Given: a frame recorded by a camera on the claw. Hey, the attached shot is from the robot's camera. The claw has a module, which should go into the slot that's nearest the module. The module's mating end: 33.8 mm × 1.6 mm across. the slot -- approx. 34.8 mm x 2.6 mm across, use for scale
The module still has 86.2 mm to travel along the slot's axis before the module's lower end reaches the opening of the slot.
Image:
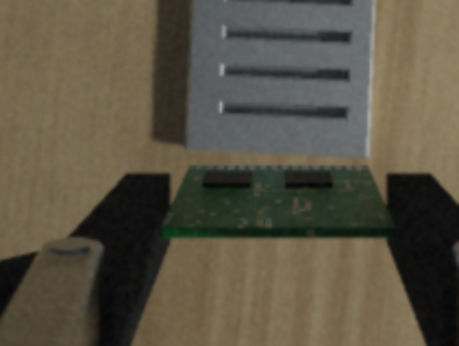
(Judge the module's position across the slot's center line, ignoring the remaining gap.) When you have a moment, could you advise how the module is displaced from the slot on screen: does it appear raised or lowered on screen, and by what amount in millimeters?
Raised, 1.3 mm
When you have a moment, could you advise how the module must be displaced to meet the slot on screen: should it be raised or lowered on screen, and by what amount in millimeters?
Lowered, 1.3 mm
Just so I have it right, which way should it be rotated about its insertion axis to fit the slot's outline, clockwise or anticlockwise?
Clockwise
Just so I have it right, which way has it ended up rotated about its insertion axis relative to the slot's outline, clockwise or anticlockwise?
Anticlockwise
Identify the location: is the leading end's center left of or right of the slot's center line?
left
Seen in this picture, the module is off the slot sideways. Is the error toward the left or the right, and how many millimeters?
Toward the left, 1.6 mm
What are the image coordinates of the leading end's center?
[278, 169]
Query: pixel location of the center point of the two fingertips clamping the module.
[278, 208]
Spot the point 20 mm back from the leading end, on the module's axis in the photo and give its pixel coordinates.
[278, 194]
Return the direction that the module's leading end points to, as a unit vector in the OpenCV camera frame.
[0.00, 0.01, 1.00]
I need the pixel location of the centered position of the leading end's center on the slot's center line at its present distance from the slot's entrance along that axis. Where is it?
[286, 176]
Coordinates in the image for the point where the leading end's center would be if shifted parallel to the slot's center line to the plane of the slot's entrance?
[278, 106]
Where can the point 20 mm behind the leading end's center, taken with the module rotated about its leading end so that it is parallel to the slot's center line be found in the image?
[278, 193]
